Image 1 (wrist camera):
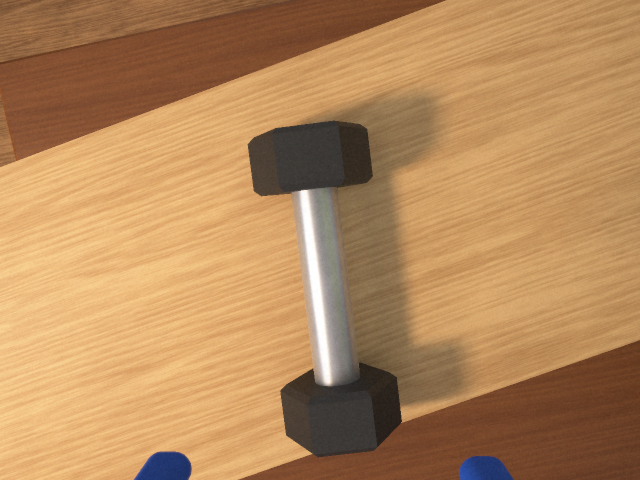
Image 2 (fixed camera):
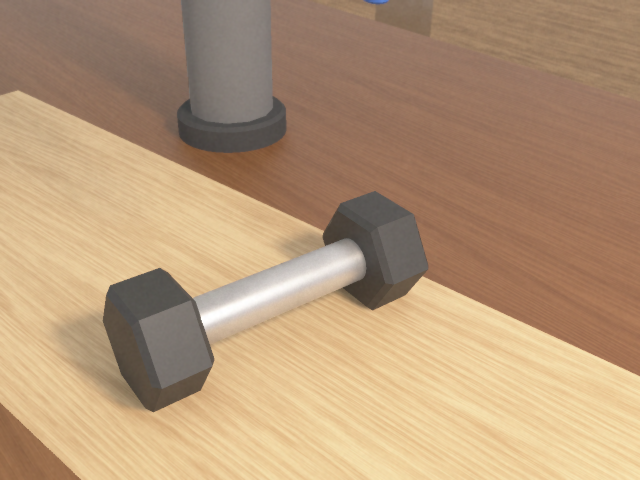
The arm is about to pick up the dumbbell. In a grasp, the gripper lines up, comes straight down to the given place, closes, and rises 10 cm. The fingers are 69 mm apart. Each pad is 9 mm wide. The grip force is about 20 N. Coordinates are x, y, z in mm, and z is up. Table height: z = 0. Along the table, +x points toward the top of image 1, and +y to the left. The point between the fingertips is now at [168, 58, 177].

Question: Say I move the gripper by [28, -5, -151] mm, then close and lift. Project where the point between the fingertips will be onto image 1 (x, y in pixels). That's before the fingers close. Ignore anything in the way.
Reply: [335, 281]

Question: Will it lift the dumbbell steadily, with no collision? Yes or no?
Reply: Yes

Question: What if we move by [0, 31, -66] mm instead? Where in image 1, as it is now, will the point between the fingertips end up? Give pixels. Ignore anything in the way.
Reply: [244, 386]
